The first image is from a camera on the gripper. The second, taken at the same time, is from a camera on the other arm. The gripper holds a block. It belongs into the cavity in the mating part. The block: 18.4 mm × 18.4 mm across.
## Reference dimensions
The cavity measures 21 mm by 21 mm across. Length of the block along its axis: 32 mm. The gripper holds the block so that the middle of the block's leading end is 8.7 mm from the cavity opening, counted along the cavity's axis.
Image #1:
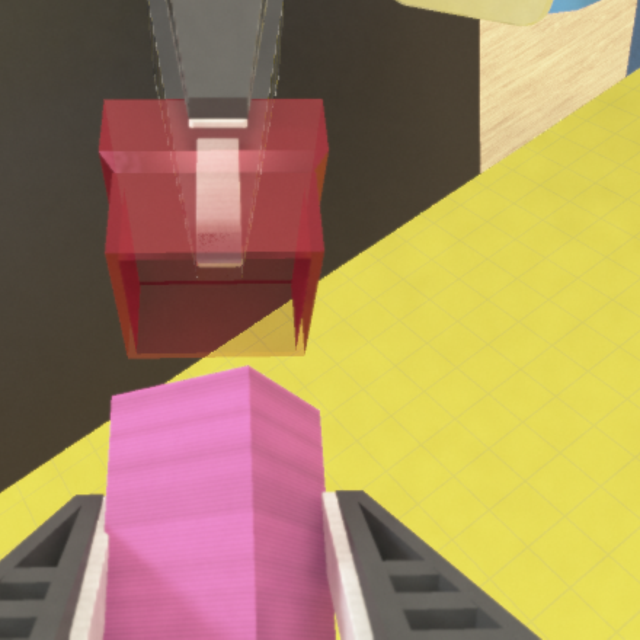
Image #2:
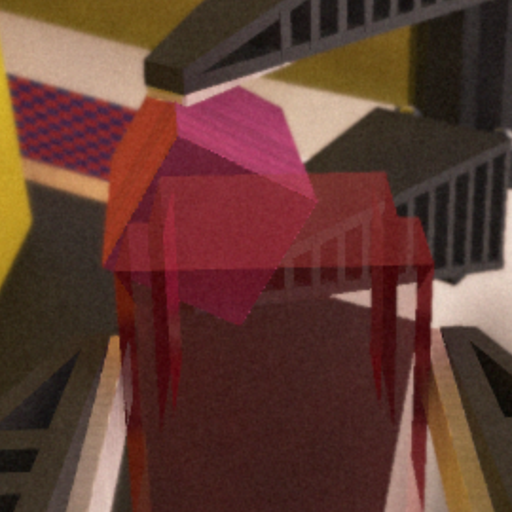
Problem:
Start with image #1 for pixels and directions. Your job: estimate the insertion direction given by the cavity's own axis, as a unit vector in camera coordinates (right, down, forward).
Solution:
[-0.02, -0.83, 0.55]
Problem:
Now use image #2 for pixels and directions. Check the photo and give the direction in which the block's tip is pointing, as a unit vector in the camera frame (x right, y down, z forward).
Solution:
[0.14, 0.31, -0.94]
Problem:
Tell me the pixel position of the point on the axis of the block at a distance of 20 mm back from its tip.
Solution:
[201, 165]
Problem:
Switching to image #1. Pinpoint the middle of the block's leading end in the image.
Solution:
[219, 403]
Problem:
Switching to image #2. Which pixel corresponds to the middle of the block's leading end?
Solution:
[210, 234]
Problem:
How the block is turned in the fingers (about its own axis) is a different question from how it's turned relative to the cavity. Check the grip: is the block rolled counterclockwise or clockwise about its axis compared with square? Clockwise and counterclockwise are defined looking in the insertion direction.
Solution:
Counterclockwise
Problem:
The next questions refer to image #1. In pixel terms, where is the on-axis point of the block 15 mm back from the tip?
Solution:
[220, 530]
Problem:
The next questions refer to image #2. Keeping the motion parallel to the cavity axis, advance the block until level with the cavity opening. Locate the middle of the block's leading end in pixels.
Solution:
[206, 272]
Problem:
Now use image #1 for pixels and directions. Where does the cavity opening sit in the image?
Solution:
[215, 310]
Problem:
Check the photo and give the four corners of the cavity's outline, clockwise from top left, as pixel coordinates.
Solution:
[118, 260], [311, 258], [296, 351], [136, 353]
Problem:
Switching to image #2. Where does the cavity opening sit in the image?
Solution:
[274, 273]
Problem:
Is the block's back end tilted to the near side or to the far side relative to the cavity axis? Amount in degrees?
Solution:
1 degree to the far side
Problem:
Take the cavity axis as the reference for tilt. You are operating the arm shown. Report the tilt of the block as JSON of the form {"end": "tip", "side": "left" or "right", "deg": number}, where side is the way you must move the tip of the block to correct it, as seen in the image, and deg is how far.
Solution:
{"end": "tip", "side": "left", "deg": 7}
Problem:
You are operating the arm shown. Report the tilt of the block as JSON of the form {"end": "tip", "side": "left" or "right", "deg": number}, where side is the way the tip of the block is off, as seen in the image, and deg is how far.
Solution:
{"end": "tip", "side": "right", "deg": 7}
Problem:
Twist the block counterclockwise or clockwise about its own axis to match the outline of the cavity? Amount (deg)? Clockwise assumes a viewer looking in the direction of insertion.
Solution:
31 degrees clockwise
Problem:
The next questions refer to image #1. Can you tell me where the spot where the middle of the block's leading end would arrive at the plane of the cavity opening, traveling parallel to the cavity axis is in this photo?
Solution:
[218, 341]
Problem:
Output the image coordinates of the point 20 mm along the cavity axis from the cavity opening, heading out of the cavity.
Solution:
[217, 471]
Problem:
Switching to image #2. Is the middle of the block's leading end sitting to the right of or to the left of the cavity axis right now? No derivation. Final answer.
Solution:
Left
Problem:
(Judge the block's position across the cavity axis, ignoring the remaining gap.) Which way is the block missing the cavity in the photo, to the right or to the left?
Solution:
It's missing it to the left.
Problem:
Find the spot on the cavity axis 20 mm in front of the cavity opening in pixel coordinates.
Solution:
[273, 193]
